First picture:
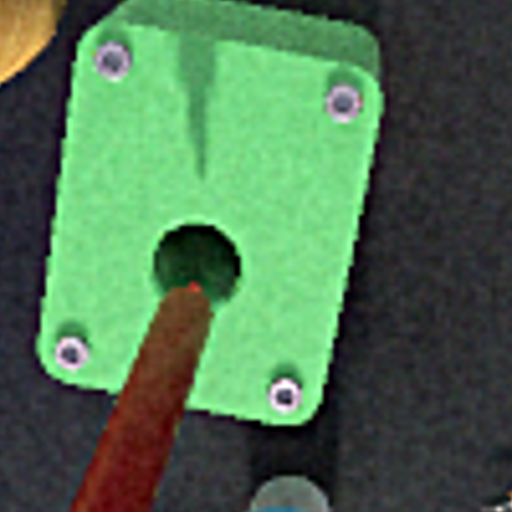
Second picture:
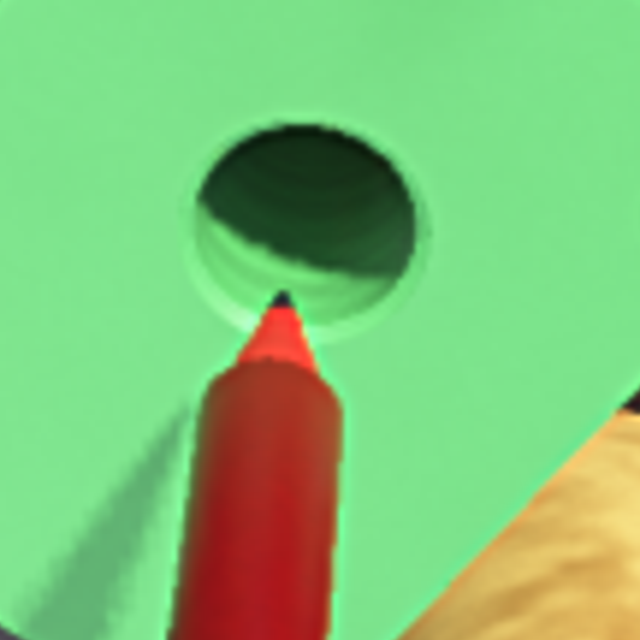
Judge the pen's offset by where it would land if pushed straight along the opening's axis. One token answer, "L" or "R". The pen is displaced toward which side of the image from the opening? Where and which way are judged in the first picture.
R
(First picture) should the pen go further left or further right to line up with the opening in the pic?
further left
